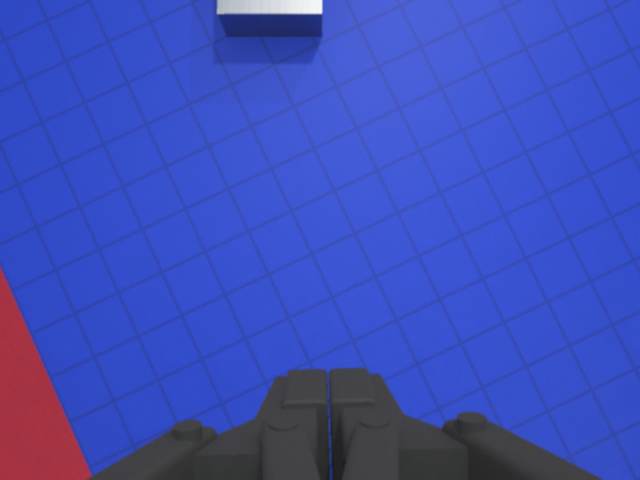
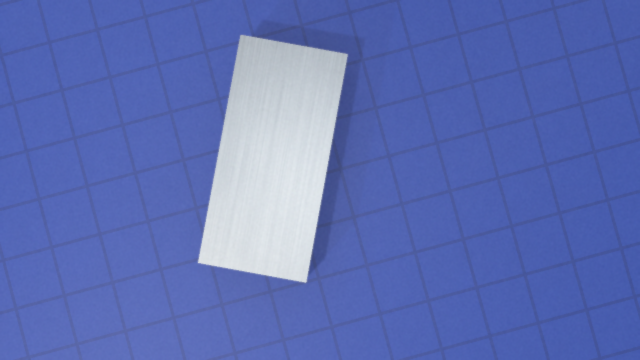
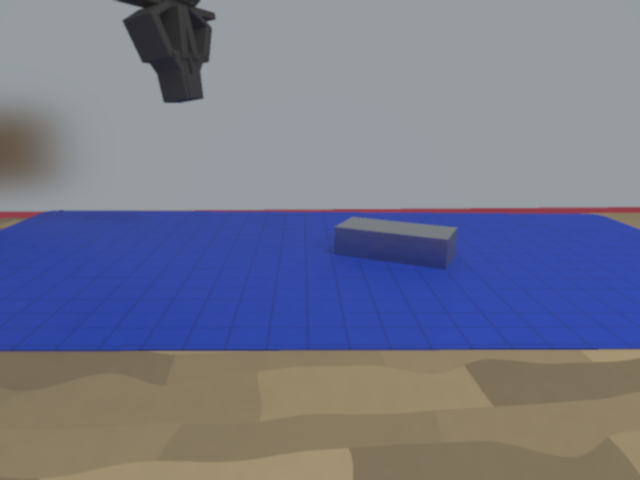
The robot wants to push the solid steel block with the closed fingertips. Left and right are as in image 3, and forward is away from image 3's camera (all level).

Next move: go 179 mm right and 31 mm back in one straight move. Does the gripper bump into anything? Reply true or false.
false
